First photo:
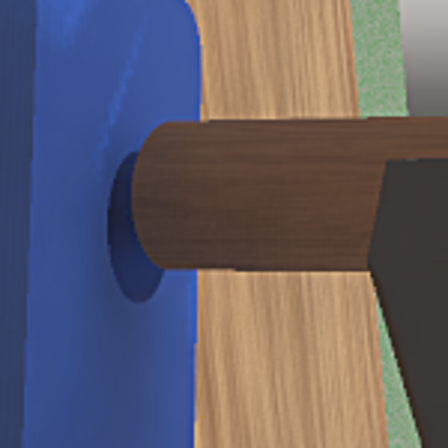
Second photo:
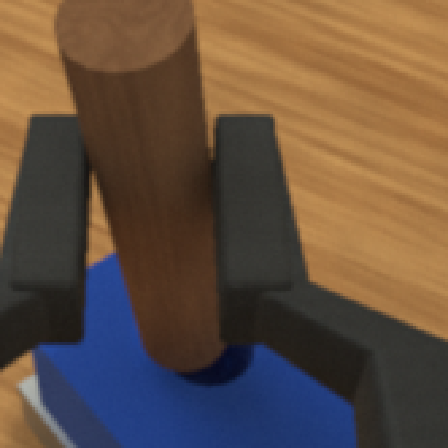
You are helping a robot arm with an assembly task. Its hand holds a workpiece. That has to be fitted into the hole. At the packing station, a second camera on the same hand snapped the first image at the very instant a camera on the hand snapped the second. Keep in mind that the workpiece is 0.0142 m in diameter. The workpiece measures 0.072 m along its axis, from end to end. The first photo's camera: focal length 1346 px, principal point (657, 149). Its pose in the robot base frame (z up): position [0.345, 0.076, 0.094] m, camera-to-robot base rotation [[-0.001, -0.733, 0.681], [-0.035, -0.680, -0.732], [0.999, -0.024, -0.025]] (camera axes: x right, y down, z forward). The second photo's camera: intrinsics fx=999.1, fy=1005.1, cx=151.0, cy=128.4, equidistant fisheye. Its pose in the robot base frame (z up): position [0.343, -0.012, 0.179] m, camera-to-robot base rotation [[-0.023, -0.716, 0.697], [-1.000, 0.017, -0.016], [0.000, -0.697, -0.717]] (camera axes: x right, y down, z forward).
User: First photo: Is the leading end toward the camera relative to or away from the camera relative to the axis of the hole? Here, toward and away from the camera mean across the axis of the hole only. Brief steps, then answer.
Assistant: The first photo: leading end at (174, 195), hole at (140, 226)
The second photo: leading end at (184, 330), hole at (209, 346)
Let g be the gap along the axis, d the offset away from the first photo's camera, and s the offset downward in the first photo
s ≈ -2.9 mm
In the first photo it looks 3.0 mm out along the axis: 0.92 g + 0.38 d = 3.0
In the second photo it looks -4.1 mm across the axis (right is positive): 0.67 d + 0.75 s = -4.1
Solving: g = 4.4 mm, d = -2.9 mm
=> Toward

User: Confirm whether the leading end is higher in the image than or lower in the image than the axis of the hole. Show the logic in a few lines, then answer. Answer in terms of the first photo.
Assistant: Leading end at (174, 195), hole at (140, 226)
Gap along the axis ≈ 4.5 mm
Pushed straight in, it lands at (127, 196)
Its miss has a component of 30.2 px up in the image
Scale that way ≈ 10.39 px/mm
Offset = 30.2 / 10.39 = 2.9 mm
=> Higher

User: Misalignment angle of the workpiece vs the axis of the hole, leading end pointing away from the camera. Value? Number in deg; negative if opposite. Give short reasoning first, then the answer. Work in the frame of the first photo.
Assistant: If it were straight, the workpiece would be seen about 69° from end-on
It's seen about 59° from end-on
Its back end leans 69 - 59 = 10° toward the camera, so its leading end points away from the camera
=> 10
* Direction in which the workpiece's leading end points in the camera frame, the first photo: [-0.98, 0.01, 0.19]
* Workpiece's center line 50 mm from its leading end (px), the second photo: (148, 145)
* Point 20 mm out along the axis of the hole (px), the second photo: (215, 274)
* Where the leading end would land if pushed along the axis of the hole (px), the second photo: (183, 345)
